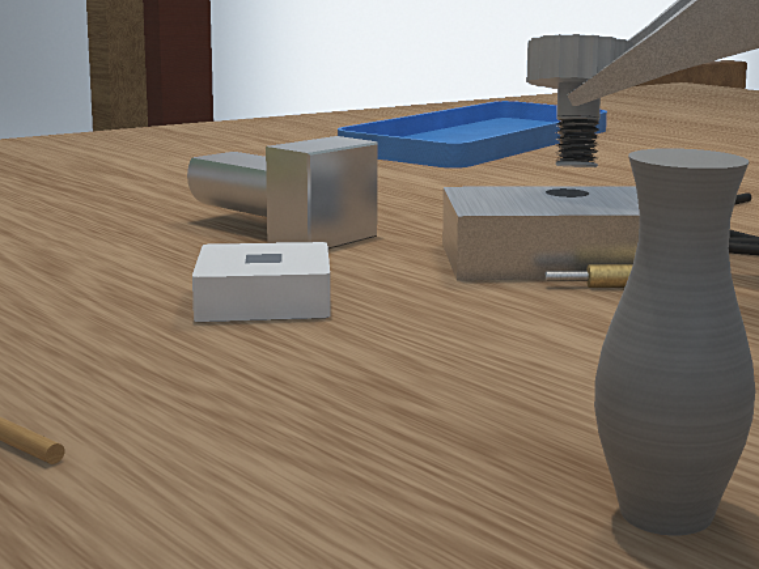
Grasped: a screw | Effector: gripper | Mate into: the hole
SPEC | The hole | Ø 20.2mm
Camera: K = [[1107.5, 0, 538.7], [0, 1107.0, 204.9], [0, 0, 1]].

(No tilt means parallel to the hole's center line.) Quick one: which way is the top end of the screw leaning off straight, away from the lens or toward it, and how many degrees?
Away from the lens, 12°
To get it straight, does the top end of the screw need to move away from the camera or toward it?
Toward
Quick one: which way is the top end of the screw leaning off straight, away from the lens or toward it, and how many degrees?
Away from the lens, 12°
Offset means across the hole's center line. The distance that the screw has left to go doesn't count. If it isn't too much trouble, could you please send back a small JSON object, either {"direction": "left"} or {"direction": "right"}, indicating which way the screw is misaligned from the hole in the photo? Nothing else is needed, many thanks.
{"direction": "right"}
